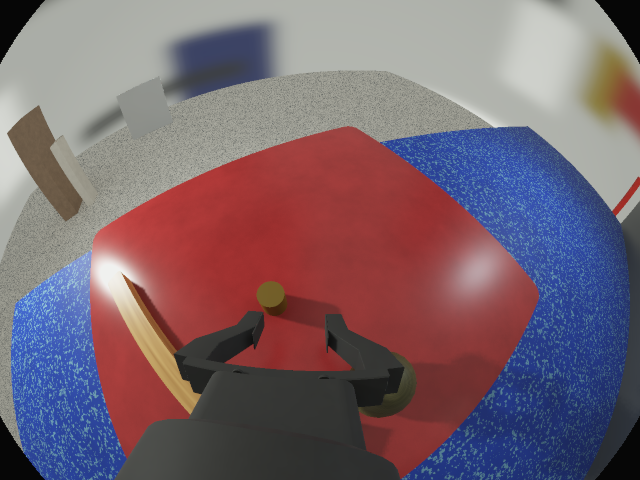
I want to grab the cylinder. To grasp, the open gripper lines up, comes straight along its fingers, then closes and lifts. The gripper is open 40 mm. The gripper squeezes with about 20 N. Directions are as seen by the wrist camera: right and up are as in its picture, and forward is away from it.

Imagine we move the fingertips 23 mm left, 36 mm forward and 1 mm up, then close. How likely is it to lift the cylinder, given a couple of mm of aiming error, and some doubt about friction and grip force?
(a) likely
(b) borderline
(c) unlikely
c
